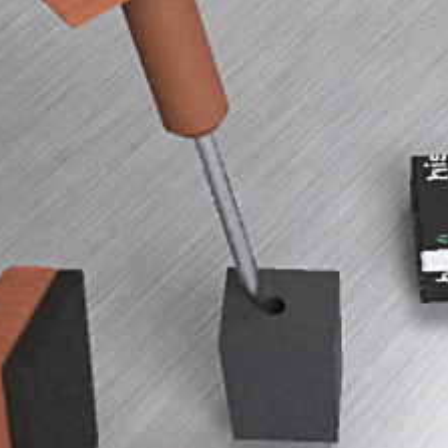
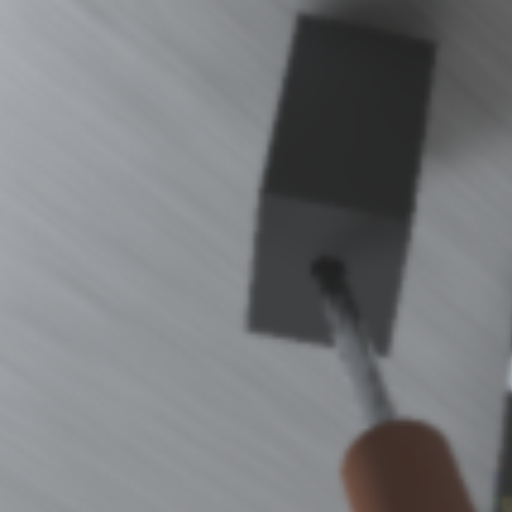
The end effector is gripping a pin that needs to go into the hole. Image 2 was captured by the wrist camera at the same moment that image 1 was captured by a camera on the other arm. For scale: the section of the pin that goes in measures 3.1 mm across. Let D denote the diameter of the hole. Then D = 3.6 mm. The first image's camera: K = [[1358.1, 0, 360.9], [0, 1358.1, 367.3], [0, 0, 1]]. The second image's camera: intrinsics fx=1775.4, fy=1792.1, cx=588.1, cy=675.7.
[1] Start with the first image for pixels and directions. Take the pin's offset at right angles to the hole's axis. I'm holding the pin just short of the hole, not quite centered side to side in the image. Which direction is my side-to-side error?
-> Leftward.
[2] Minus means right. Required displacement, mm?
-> -2.1 mm
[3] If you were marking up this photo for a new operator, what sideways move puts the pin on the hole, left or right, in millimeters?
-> Right, 2.1 mm
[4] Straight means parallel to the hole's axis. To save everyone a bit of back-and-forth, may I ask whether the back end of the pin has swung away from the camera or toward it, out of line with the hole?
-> Away
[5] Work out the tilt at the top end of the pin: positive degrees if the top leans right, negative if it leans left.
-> -9.9°
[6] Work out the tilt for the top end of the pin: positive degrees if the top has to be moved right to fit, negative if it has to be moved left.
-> +9.9°
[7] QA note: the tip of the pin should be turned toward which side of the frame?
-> Left
